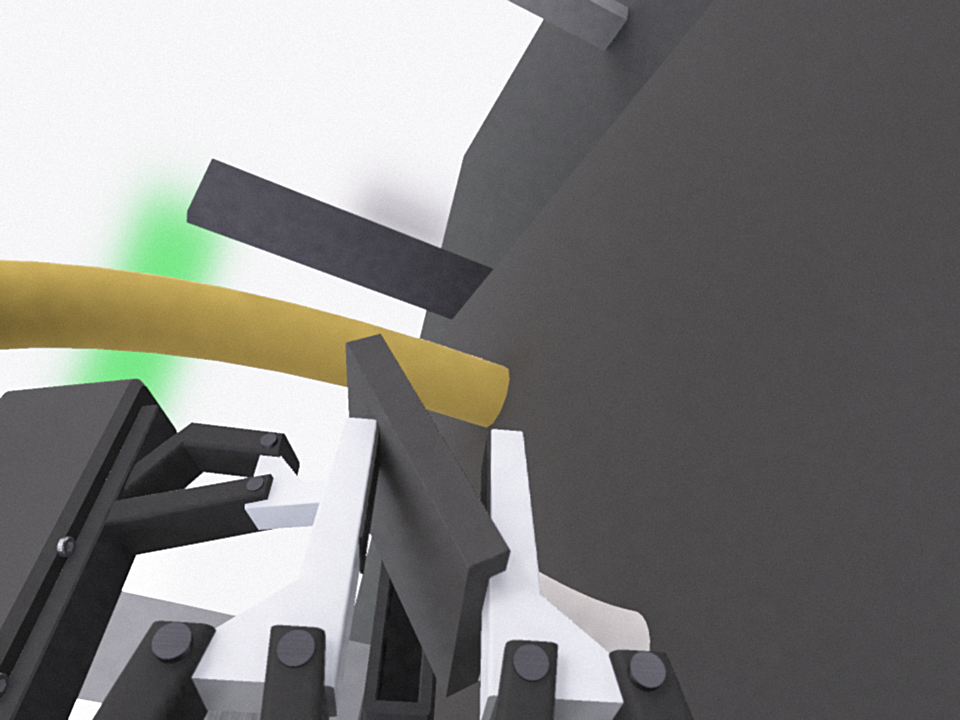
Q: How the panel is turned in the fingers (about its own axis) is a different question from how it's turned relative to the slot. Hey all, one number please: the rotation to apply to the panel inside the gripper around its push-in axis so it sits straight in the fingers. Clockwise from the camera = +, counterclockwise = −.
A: 29°
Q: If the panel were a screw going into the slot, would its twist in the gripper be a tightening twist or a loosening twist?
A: It would be a loosening twist of 29 degrees.
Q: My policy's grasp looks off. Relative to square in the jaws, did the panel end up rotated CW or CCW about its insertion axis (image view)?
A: CCW
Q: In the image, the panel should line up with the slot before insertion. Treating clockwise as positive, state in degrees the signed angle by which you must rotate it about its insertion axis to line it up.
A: +29°
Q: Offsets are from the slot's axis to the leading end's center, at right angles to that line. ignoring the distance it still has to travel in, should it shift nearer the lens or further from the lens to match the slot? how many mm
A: further from the lens, 4.8 mm
